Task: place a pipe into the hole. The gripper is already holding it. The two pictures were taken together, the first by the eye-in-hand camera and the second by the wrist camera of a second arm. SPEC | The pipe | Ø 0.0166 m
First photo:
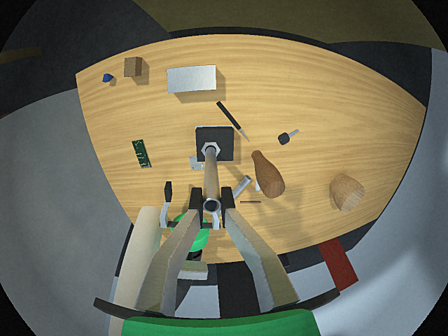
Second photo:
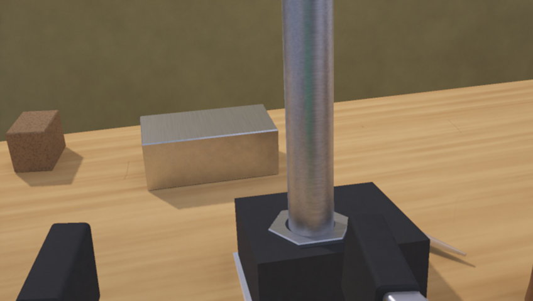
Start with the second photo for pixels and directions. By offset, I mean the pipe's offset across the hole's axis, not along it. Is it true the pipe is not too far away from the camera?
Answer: Yes
